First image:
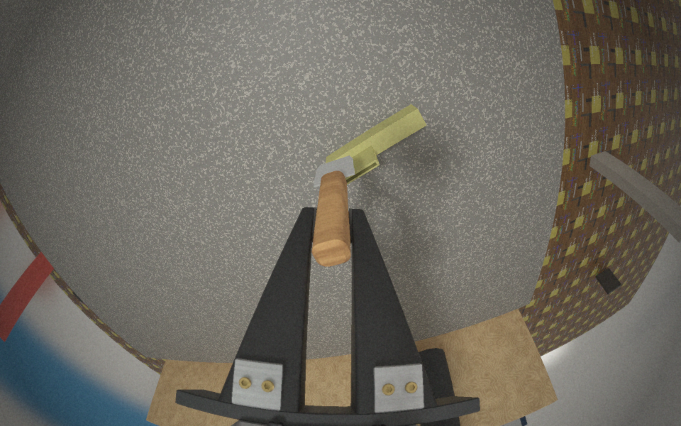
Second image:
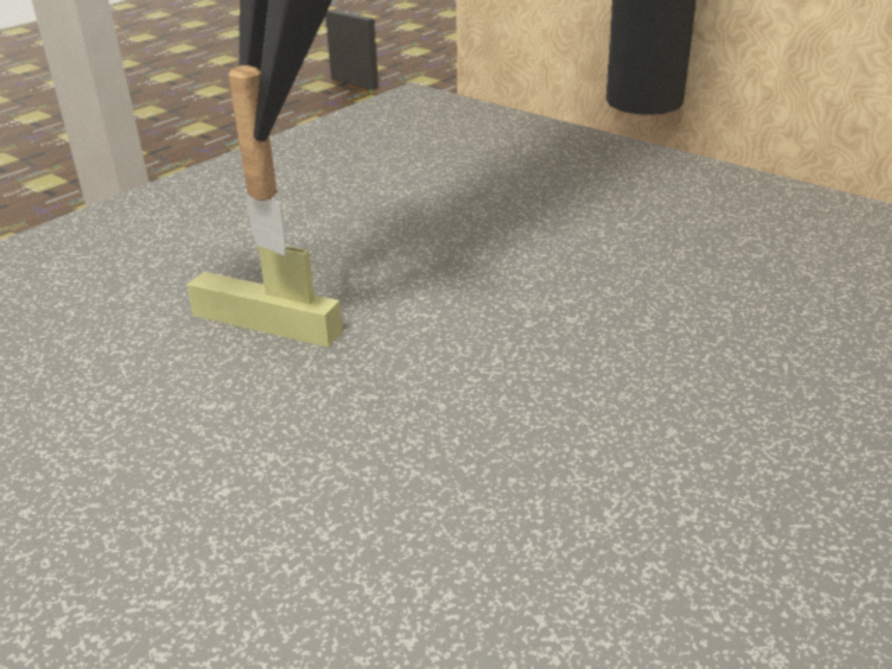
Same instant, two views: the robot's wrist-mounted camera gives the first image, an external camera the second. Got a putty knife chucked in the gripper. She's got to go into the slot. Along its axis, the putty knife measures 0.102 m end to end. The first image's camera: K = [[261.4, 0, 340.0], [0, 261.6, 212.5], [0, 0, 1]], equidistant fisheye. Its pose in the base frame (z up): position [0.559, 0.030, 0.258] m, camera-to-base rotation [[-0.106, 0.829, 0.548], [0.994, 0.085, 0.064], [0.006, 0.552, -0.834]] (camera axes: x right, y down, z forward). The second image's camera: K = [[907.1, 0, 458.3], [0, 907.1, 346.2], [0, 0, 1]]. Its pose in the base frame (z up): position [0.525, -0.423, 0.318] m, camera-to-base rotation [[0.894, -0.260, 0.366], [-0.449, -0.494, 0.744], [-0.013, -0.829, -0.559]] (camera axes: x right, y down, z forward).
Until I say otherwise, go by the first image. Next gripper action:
Twist the putty knife 15° counterclockwise, as seen from its tail end. Shift the putty knife 20 mm right and 17 mm farther from the camera. Then guide it straight in.
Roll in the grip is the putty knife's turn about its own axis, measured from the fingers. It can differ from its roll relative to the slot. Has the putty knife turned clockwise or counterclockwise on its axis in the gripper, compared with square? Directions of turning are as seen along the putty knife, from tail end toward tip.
Counterclockwise
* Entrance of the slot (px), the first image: (361, 172)
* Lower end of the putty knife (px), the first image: (334, 160)
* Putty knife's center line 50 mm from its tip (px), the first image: (333, 193)
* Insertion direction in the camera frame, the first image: [-0.01, -0.55, 0.83]
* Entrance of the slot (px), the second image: (283, 247)
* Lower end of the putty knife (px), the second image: (270, 249)
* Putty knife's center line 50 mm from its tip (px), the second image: (258, 166)
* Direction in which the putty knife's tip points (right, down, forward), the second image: [0.01, 0.83, 0.56]
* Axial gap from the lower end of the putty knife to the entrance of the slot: 12 mm
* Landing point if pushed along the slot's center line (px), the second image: (273, 268)
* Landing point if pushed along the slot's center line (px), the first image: (334, 154)
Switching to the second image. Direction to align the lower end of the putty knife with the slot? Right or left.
Right
